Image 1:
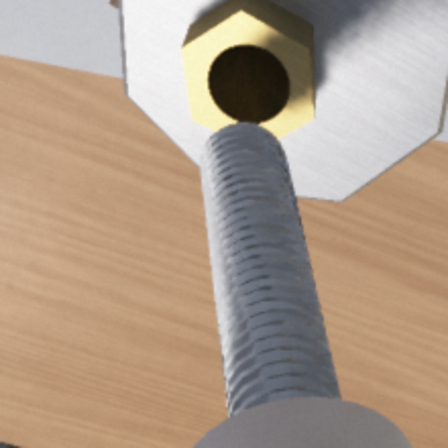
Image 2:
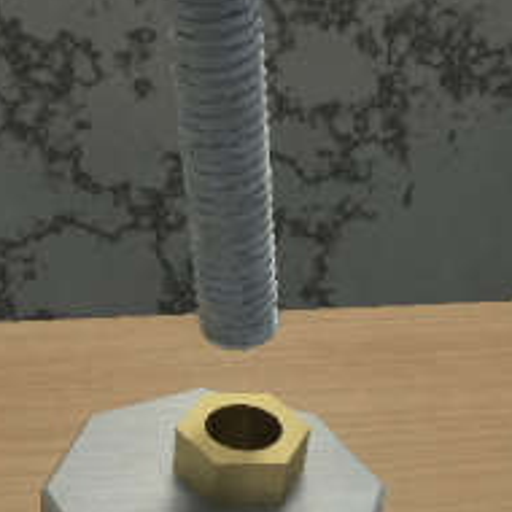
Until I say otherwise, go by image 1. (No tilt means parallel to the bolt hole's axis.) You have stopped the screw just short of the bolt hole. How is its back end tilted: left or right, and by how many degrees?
Right, 10°

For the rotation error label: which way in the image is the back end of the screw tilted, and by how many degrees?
Right, 10°

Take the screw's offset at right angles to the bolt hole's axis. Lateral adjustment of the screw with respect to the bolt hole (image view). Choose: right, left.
Left

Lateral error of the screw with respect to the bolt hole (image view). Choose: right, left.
Right

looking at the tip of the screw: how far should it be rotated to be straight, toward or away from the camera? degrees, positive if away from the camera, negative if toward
-3°

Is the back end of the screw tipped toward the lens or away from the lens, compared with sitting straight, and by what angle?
Toward the lens, 3°

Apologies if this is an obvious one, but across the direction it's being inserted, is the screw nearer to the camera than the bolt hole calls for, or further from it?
further

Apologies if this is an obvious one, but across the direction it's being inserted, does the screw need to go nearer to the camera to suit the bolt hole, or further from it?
nearer

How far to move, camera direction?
3.4 mm toward the camera.
